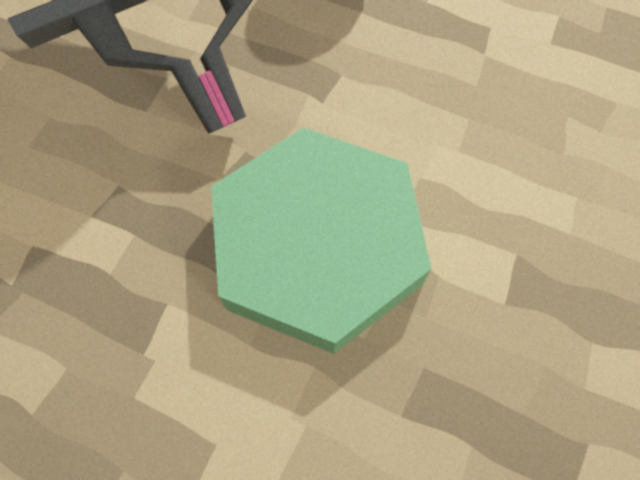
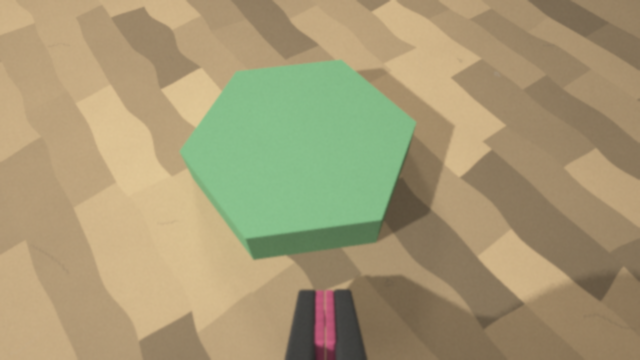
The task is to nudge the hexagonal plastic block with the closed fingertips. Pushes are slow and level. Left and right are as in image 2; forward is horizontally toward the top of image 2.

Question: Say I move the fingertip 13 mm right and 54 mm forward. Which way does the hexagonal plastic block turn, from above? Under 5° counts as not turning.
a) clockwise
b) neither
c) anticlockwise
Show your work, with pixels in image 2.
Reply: The push goes from [325, 309] to [363, 145].
In image 2, it goes mostly up.
The center of mass is at [301, 151]. Projected to the push's height, it's at [300, 147].
The push's line passes right of the center of mass.
Pushing up, right of the center of mass, turns it counterclockwise.
Answer: c
